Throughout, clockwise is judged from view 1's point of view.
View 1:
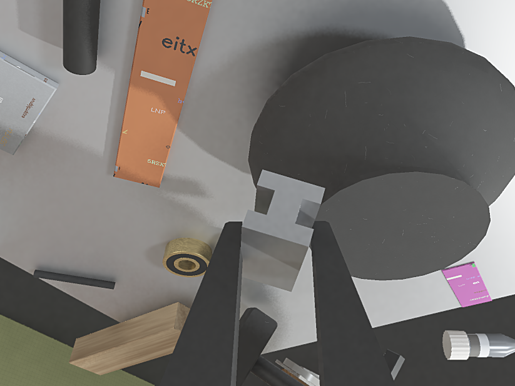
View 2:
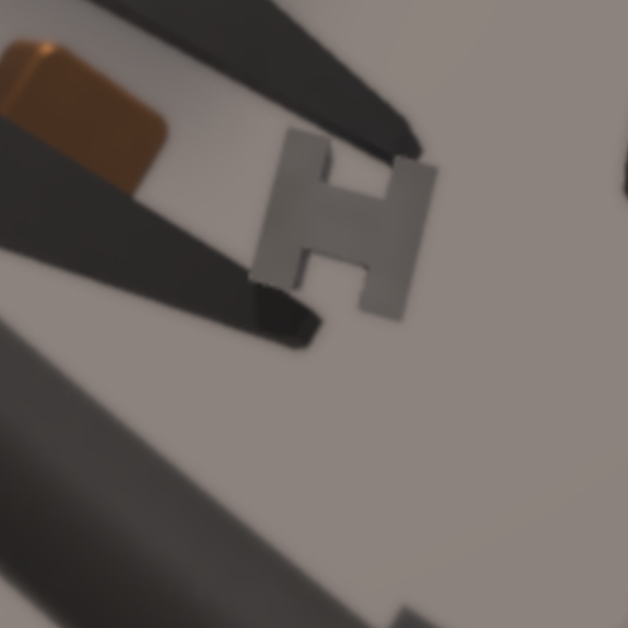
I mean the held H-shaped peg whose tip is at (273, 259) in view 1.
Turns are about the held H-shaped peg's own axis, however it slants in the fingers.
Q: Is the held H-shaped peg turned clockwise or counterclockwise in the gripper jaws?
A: Clockwise
